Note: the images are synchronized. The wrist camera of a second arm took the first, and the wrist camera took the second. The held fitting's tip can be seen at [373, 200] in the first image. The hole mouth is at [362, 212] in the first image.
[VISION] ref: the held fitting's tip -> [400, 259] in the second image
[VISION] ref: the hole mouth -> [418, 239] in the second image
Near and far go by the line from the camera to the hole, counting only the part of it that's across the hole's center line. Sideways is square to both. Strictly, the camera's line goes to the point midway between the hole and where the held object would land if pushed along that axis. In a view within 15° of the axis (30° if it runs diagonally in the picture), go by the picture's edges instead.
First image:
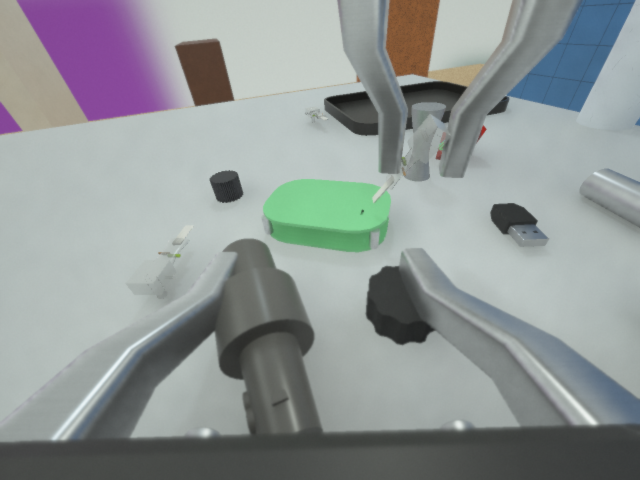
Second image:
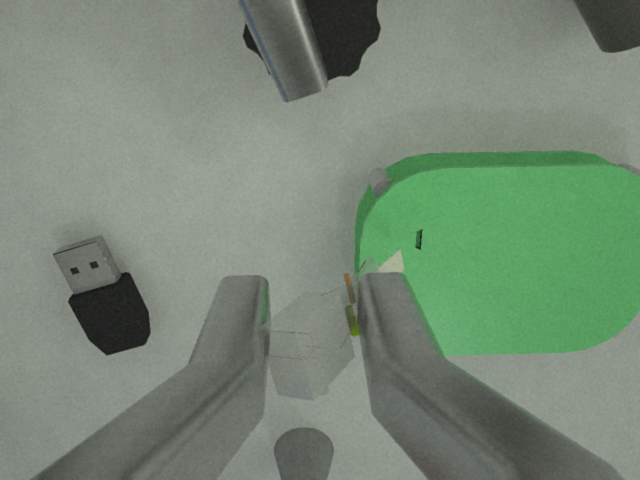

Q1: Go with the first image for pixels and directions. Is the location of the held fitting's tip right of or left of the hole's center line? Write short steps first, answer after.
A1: Leading end at [373, 200], hole at [362, 212]
Gap along the axis ≈ 6.5 mm
Pushed straight in, it lands at [372, 211]
Its miss has a component of 10.4 px right
Scale that way ≈ 1.92 px/mm
Offset = 10.4 / 1.92 = 5.4 mm
Answer: right

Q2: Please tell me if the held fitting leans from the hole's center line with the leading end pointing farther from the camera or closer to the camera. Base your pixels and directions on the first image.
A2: farther

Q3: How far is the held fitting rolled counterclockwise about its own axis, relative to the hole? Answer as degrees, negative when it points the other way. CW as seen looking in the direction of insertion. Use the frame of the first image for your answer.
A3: 15

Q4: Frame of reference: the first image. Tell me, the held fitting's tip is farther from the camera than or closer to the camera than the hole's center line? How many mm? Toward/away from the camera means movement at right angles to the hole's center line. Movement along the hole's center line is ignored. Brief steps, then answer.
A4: The first image: leading end at [373, 200], hole at [362, 212]
The second image: leading end at [400, 259], hole at [418, 239]
Let g be the gap along the axis, d the offset away from the first image's camera, and s the offset to the right in the first image
s ≈ 5.4 mm
In the first image it looks 6.0 mm out along the axis: 0.83 g + 0.56 d - 0.01 s = 6.0
In the second image it looks 2.0 mm out along the axis: 0.42 g + 0.84 d - 0.33 s = 2.0
Solving: g = 6.4 mm, d = 1.3 mm
Answer: farther, 1.3 mm

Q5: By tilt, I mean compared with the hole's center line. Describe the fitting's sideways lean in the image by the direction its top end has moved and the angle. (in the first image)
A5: Right, 33°

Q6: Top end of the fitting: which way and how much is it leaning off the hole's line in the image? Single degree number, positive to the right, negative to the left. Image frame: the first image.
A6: 33°
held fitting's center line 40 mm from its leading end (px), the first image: [431, 134]
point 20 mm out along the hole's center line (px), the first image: [363, 177]
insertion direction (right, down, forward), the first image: [0.07, 0.77, 0.64]
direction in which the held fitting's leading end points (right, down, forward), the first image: [-0.47, 0.59, 0.66]
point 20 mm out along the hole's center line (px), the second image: [438, 277]
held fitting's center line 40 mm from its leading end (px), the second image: [302, 349]
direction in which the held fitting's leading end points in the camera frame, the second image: [0.53, -0.37, 0.76]
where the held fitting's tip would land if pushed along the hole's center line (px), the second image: [395, 247]

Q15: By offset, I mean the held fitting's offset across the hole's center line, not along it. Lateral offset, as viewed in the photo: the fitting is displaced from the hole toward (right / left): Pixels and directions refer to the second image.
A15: Left
